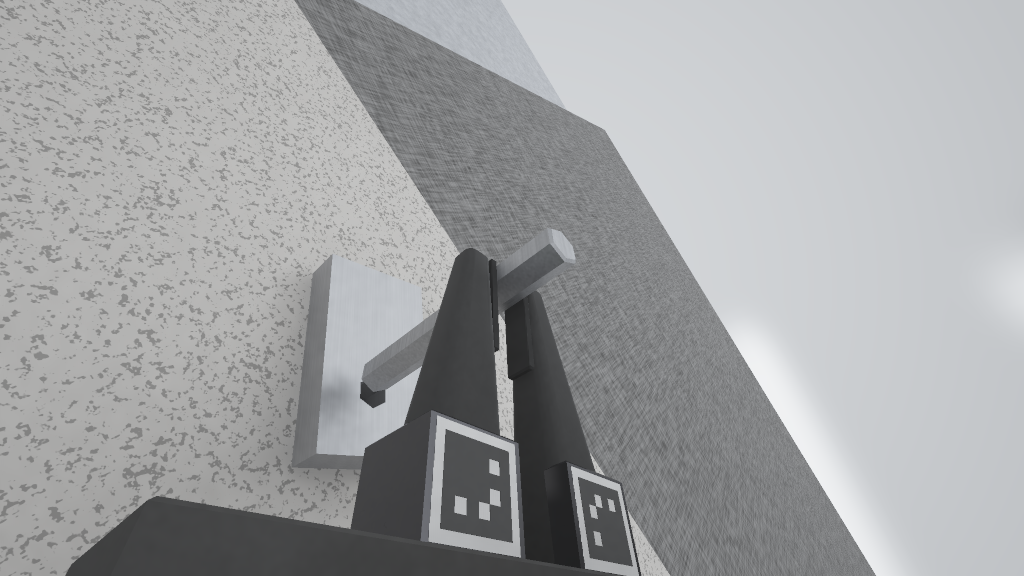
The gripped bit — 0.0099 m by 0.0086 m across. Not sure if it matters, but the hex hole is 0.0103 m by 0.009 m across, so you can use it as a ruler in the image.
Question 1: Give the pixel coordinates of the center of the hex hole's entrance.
[373, 392]
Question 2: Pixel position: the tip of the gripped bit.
[374, 377]
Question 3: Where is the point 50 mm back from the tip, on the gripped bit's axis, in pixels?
[491, 295]
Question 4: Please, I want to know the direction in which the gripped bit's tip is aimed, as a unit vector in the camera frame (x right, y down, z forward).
[-0.72, 0.50, 0.49]
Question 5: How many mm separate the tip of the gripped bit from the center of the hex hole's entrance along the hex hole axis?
8.4 mm
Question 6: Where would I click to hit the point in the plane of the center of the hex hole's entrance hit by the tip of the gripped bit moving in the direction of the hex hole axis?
[359, 387]
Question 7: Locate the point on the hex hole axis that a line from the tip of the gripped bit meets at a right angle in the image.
[388, 382]
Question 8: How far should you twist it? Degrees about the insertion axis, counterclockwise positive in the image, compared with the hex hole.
+11
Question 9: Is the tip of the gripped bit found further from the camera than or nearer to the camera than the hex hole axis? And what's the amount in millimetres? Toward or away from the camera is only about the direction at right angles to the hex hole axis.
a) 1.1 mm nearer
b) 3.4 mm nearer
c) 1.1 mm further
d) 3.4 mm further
b
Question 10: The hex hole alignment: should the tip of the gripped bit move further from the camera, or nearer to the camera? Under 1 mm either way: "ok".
further
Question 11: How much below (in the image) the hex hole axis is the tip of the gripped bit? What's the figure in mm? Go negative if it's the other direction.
-3.5
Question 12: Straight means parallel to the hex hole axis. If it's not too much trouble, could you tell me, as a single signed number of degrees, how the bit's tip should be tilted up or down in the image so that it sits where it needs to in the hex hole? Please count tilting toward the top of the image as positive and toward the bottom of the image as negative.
+2°
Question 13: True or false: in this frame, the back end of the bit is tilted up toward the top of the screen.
True
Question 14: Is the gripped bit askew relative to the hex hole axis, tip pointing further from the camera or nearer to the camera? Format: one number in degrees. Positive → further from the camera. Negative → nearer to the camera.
-1
